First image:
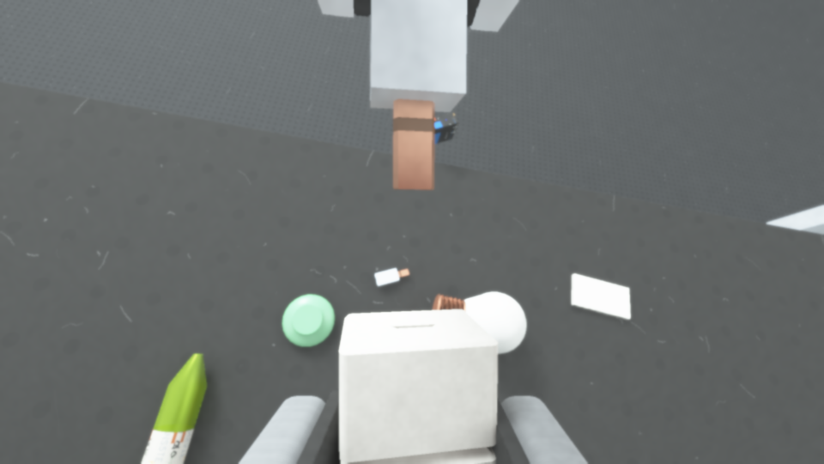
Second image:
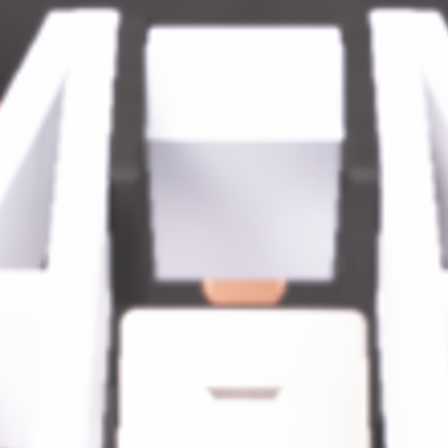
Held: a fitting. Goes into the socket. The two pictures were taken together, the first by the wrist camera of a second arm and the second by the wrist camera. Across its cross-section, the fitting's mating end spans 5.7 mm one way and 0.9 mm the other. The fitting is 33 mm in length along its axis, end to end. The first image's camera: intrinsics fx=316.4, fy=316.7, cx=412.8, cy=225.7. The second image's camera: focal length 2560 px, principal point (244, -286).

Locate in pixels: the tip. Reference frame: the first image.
(414, 189)
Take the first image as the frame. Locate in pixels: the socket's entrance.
(413, 326)
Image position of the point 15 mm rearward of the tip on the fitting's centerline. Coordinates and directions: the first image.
(415, 77)
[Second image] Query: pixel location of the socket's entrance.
(244, 393)
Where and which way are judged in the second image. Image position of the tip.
(244, 297)
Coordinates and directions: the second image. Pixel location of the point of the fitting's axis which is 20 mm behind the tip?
(244, 177)
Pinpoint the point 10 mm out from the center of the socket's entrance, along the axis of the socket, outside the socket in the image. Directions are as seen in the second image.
(244, 344)
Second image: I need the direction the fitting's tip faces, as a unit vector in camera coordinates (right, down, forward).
[0.00, 0.58, 0.81]
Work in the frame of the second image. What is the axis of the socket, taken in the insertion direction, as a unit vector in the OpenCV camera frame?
[0.00, 0.58, 0.81]
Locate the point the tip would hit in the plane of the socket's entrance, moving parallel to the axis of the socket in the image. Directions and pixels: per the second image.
(244, 393)
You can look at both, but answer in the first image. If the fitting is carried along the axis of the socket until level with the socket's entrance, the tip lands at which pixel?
(413, 326)
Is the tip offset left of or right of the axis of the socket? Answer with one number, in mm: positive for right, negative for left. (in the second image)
0
